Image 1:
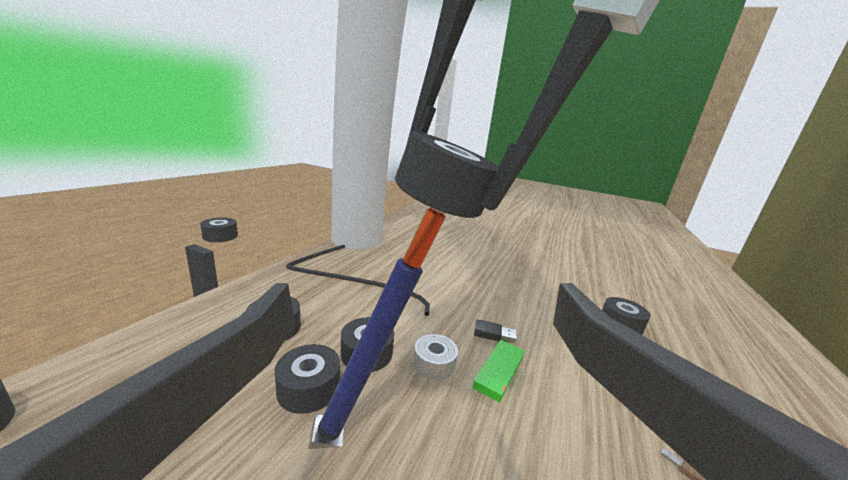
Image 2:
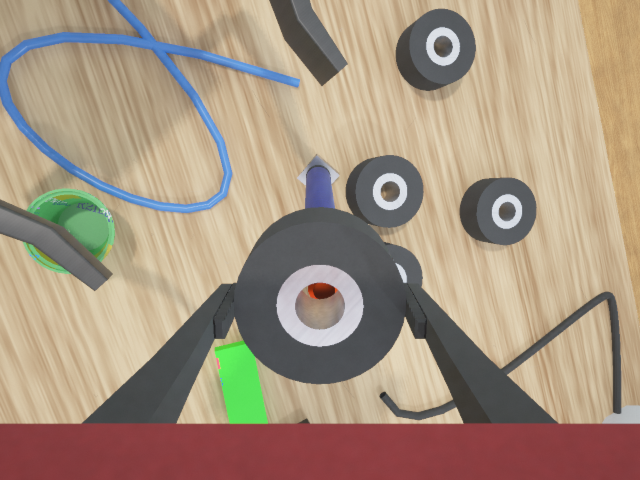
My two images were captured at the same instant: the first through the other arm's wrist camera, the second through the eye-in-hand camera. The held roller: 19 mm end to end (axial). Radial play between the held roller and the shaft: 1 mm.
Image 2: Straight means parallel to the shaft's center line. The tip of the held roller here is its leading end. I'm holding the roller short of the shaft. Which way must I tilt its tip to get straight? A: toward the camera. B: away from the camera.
A
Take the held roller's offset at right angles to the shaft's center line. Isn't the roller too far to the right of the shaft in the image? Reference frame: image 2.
No
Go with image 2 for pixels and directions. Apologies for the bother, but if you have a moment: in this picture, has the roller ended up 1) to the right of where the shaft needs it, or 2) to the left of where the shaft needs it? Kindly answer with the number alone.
2
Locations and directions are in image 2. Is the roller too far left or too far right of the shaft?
left
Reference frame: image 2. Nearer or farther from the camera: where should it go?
farther
